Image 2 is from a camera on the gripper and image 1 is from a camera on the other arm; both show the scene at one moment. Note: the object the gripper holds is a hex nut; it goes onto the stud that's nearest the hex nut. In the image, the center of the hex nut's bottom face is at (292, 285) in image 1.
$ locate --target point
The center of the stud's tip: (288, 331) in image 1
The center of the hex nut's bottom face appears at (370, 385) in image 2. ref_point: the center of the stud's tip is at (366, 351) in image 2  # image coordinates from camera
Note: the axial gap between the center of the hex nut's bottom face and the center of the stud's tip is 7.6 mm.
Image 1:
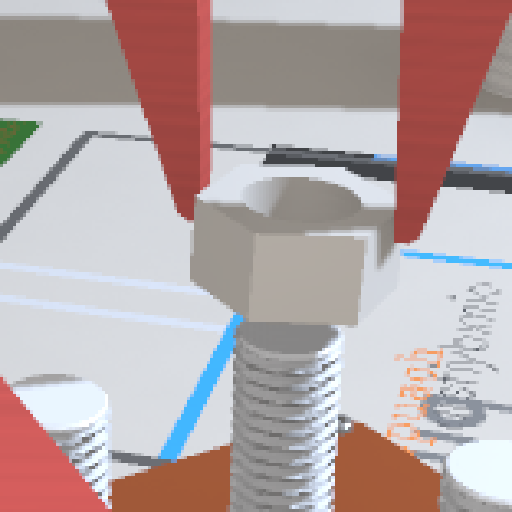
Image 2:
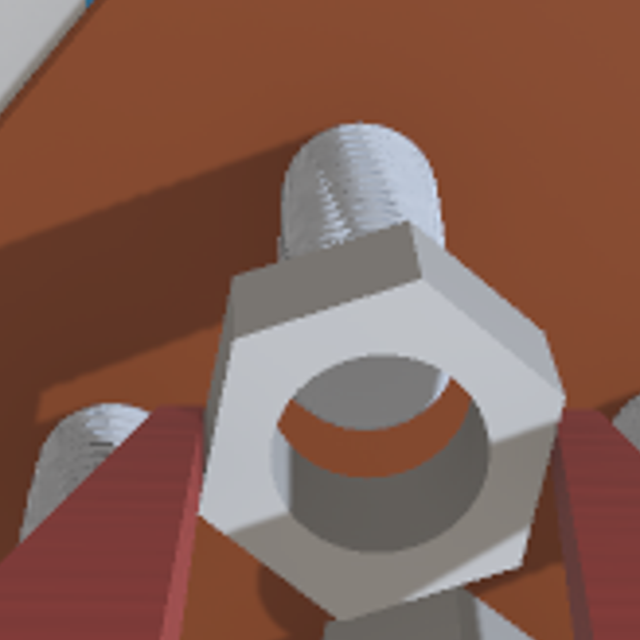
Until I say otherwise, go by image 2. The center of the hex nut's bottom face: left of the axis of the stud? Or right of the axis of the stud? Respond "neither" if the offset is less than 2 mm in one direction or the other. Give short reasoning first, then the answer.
Leading end at (370, 385), stud at (366, 351)
Gap along the axis ≈ 7.6 mm
Pushed straight on, it lands at (368, 349)
Its miss has a component of 2.0 px right
Scale that way ≈ 11.8 px/mm
Offset = 2.0 / 11.8 = 0.2 mm
Answer: neither
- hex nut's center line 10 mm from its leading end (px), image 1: (298, 222)
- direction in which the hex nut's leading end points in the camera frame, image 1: [0.02, 0.91, 0.41]
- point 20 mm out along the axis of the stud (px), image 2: (371, 453)
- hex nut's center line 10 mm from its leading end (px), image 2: (377, 436)
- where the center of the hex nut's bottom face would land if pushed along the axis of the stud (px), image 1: (290, 331)
